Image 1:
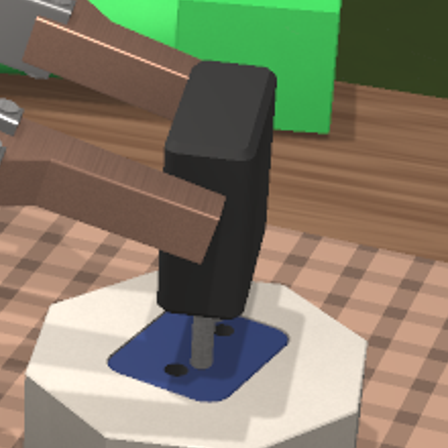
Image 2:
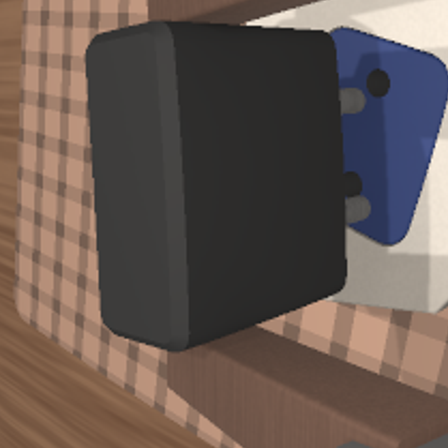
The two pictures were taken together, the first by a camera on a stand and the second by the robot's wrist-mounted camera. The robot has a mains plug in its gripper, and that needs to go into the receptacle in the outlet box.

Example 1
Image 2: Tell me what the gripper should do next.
Twist the mains plug 22 degrees clockwise, as seen from its tail end. Shift the mains plug 3.2 mm up in the image and 1.5 mm towards the camera. Then guide it straight in.

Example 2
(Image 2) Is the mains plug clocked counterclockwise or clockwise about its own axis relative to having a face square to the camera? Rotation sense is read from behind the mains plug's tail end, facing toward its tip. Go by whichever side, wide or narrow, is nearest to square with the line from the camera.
Clockwise
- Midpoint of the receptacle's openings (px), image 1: [199, 349]
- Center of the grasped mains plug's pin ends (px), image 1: [207, 341]
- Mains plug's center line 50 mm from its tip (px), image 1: [221, 122]
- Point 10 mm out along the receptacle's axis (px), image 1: [202, 307]
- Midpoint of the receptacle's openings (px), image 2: [364, 135]
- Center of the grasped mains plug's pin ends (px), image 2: [359, 154]
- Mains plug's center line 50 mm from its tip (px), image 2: [151, 186]
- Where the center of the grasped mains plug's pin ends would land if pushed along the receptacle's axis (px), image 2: [360, 154]
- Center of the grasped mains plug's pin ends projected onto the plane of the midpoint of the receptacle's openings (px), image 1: [207, 342]
